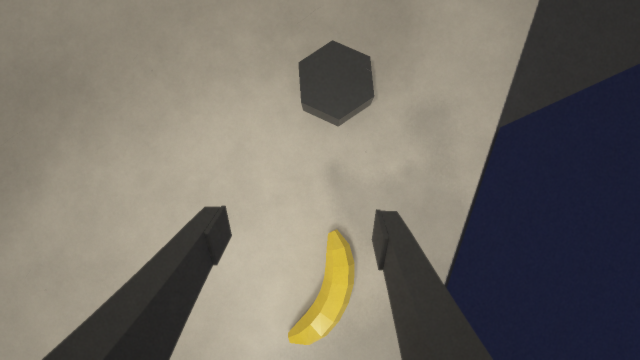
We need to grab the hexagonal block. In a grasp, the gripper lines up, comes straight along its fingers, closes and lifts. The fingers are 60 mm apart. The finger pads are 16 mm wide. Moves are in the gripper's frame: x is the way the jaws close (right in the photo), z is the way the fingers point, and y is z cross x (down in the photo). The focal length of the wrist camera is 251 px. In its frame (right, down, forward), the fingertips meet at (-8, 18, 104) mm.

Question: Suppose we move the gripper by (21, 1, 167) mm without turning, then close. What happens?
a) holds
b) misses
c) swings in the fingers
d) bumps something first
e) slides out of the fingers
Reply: e

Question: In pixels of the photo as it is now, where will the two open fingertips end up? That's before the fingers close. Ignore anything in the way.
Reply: (308, 118) and (368, 119)

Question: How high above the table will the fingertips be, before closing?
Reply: 10 mm

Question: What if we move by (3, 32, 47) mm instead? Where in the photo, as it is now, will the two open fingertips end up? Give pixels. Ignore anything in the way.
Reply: (268, 214) and (361, 216)

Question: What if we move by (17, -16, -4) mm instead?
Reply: (264, 193) and (427, 197)
